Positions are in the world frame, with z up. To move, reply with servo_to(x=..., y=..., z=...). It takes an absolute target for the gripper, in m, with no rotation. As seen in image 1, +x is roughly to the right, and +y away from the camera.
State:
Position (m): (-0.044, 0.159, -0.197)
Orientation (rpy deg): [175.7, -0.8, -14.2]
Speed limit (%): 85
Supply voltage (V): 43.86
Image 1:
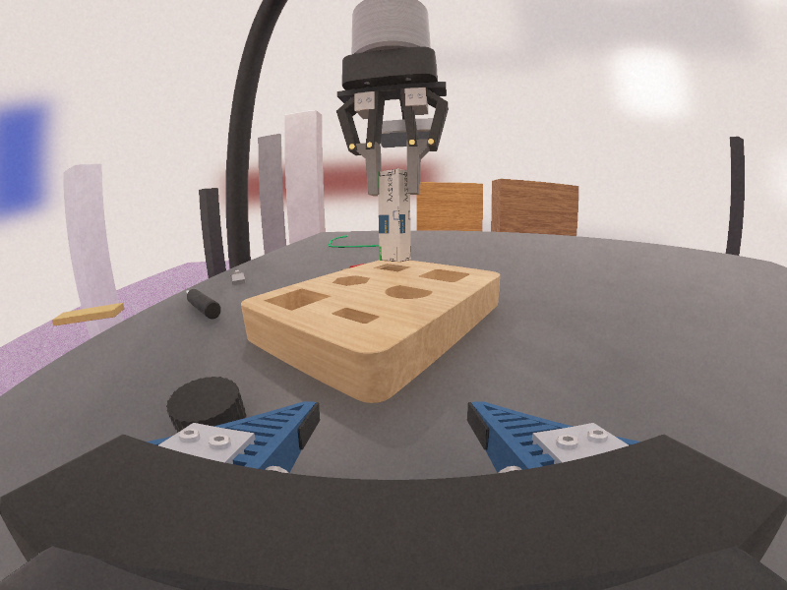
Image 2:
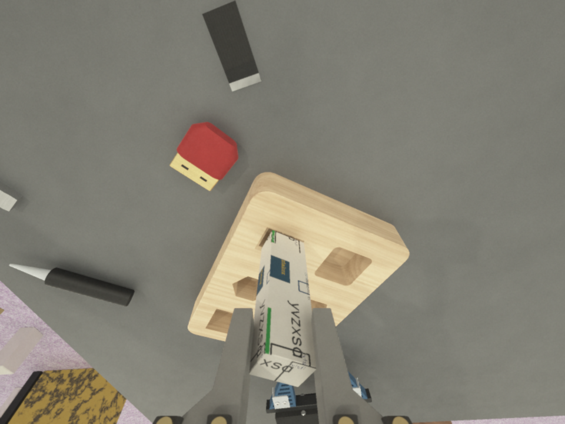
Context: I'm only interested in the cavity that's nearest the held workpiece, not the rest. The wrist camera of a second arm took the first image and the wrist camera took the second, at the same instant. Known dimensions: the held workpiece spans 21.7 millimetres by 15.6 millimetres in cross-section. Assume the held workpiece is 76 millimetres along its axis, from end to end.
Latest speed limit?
85%
